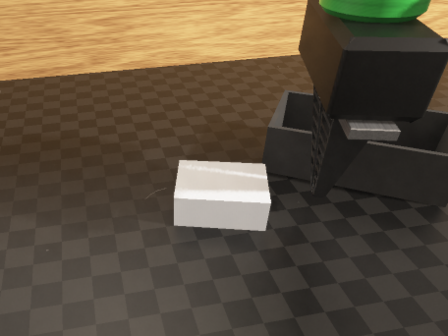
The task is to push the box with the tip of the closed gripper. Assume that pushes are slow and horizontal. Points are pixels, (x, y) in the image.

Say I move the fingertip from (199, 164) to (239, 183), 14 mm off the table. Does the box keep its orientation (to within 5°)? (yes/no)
no
